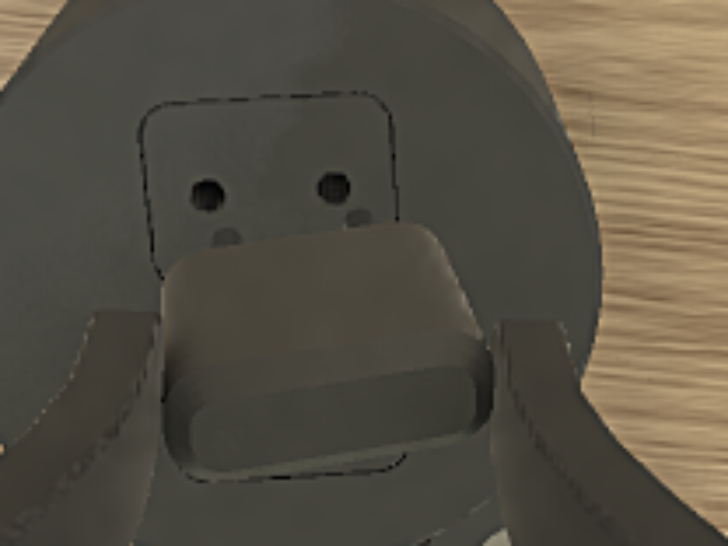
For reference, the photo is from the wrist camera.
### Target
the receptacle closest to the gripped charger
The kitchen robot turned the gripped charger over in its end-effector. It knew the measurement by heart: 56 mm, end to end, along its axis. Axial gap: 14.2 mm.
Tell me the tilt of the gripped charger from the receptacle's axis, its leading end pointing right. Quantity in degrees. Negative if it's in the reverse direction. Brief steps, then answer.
Leading end at [293, 230]
50 mm back along its center line: [329, 393]
If it were straight, that would be at [277, 398]
The difference has a component of 50.9 px right
At about 8.9 px/mm, that's 50.9 / 8.9 = 5.7 mm
Its tail end leans asin(5.7 / 50) = 7° that way, so its leading end points left
Answer: -7
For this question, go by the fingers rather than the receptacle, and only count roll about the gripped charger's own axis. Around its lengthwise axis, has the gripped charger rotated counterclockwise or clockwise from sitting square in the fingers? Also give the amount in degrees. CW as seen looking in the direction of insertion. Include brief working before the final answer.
Across its leading end, its midline runs from [212, 242] to [373, 218]
Square in the fingers, that would run from [211, 231] to [373, 229]
So it's rolled about 8° counterclockwise
Answer: counterclockwise, 8 degrees
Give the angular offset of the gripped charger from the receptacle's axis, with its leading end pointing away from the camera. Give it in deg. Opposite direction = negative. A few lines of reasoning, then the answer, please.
Leading end at [293, 230]
50 mm back along its center line: [329, 393]
If it were straight, that would be at [277, 398]
The difference has a component of 9.0 px toward the camera
At about 7.95 px/mm, that's 9.0 / 7.95 = 1.1 mm
Its tail end leans asin(1.1 / 50) = 1° that way, so its leading end points away from the camera
Answer: +1
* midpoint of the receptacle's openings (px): [271, 192]
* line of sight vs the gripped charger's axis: 22 degrees
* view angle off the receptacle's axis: 21 degrees
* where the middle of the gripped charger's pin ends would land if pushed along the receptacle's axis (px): [296, 195]
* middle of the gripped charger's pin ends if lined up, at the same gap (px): [266, 228]
